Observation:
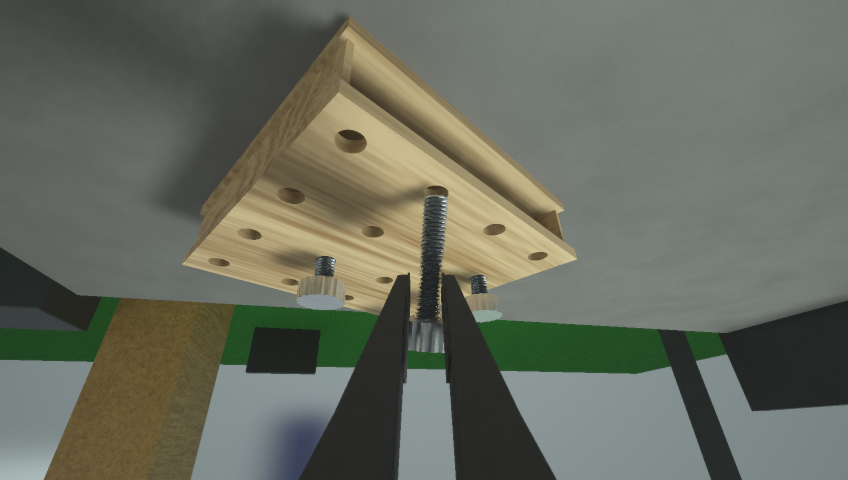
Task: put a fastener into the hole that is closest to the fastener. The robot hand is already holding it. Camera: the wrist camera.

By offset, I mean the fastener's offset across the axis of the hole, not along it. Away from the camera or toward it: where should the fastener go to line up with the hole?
Away from it

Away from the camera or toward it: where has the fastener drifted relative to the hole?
Toward it

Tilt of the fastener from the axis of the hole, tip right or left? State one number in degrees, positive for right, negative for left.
7

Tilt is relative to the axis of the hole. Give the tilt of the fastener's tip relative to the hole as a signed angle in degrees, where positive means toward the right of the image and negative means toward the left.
+7°

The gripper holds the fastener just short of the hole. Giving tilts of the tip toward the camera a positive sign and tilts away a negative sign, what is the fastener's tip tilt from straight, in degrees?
+22°

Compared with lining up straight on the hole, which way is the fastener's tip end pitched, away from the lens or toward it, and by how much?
Toward the lens, 22°

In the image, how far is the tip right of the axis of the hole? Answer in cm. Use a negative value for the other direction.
0.03

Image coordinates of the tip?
[436, 197]

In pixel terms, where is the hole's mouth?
[435, 193]

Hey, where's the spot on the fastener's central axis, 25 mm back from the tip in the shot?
[431, 261]

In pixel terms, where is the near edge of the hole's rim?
[434, 185]

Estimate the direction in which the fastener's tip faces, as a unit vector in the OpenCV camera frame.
[0.08, -0.99, 0.12]

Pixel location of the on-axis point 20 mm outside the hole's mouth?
[437, 236]

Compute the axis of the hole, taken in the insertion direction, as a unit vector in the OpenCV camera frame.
[-0.02, -0.87, 0.49]

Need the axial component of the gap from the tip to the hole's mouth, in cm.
0.31

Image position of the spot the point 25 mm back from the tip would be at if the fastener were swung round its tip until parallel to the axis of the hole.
[439, 254]

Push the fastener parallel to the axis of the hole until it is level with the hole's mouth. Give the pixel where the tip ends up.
[436, 191]
